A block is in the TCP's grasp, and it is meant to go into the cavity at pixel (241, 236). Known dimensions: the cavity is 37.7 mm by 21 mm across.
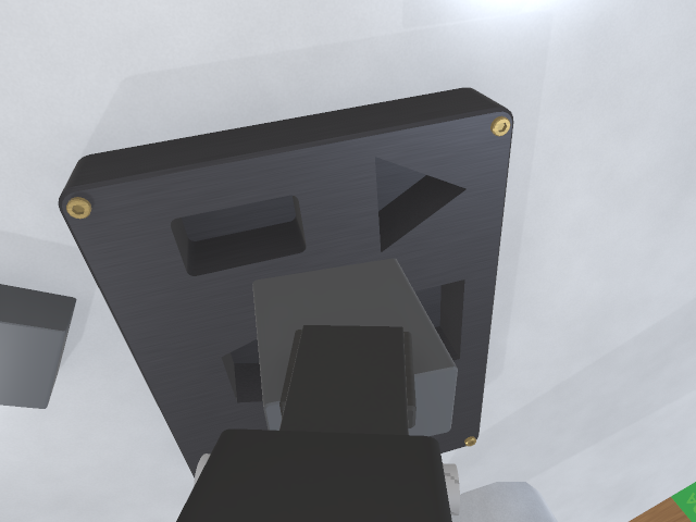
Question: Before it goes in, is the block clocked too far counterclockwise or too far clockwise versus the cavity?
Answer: clockwise

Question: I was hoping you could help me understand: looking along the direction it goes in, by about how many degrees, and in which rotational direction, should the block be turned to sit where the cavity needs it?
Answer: 3.2° counterclockwise

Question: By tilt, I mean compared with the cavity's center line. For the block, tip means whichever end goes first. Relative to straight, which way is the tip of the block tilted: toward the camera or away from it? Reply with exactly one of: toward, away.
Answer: away

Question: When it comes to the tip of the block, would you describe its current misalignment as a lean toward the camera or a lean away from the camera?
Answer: Away

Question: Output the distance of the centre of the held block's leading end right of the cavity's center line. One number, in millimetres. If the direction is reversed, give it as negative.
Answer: 18.8

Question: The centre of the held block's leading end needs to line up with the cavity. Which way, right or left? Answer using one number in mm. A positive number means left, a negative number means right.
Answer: 18.8

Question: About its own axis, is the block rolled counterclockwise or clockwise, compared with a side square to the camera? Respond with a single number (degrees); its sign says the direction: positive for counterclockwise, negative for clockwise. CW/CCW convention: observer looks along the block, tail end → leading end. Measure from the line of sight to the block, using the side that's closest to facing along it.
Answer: -9.5

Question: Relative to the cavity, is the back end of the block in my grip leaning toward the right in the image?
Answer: No

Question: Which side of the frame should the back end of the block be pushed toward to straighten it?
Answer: Right
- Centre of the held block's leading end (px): (328, 298)
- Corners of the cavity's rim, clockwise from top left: (168, 220), (297, 193), (307, 251), (188, 277)
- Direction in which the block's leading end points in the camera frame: [-0.21, -0.53, 0.83]
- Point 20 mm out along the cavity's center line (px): (247, 274)
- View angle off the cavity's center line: 31.1°
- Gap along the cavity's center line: 37.1 mm
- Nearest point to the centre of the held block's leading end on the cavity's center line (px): (253, 315)
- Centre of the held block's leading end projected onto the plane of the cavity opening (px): (302, 224)
